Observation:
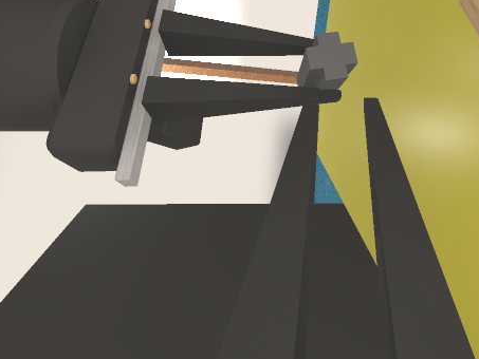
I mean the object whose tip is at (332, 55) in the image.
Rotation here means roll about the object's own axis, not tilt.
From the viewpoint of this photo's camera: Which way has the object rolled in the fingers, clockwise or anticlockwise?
Anticlockwise
